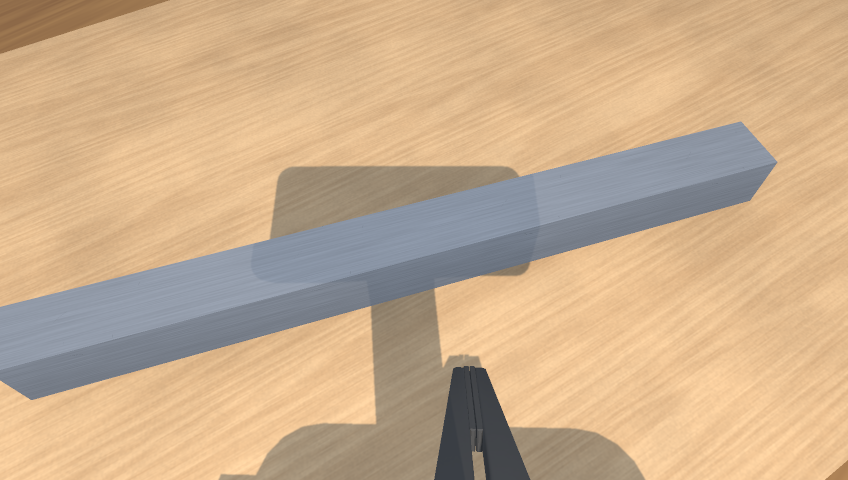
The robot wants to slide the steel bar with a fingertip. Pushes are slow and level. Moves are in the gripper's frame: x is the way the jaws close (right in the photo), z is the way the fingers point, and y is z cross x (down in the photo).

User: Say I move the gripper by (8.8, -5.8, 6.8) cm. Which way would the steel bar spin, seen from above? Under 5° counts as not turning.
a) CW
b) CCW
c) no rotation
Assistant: b
